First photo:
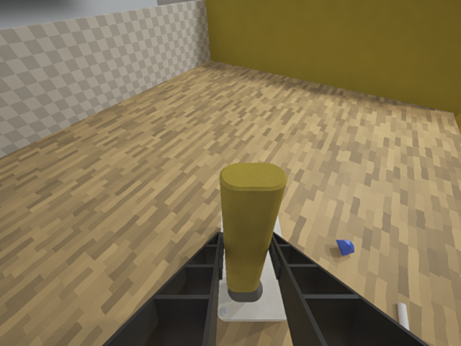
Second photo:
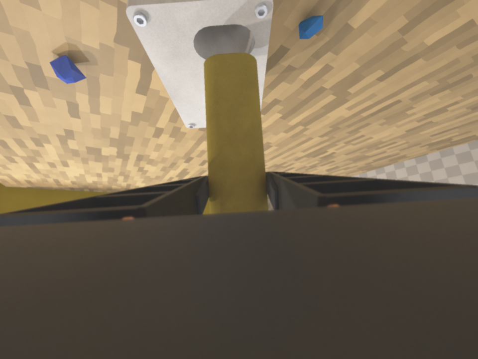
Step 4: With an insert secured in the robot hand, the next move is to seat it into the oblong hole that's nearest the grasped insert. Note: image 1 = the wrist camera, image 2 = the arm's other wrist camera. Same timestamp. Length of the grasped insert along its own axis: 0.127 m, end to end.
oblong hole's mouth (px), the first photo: [245, 287]
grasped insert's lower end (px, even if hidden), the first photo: [242, 281]
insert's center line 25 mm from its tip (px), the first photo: [243, 270]
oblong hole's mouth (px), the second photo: [224, 44]
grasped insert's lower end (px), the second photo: [230, 63]
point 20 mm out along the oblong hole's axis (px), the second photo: [225, 75]
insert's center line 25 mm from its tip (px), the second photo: [232, 107]
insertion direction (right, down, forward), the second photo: [-0.05, -0.96, 0.27]
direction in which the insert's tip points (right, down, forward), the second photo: [-0.06, -0.99, 0.14]
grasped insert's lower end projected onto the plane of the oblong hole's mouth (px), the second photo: [229, 49]
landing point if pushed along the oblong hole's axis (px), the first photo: [242, 283]
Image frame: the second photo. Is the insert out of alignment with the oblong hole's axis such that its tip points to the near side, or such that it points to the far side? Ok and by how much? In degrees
8° to the near side
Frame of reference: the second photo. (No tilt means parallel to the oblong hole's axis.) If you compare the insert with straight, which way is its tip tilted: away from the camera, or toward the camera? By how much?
Toward the camera, 8 degrees
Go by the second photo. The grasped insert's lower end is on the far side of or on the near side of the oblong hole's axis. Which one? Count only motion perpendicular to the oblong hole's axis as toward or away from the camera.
far side
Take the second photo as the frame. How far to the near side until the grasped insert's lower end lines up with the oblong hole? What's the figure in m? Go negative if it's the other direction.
0.003
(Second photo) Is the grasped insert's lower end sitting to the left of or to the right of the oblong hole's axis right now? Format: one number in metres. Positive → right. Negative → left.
0.003
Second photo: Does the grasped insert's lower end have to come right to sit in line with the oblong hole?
no
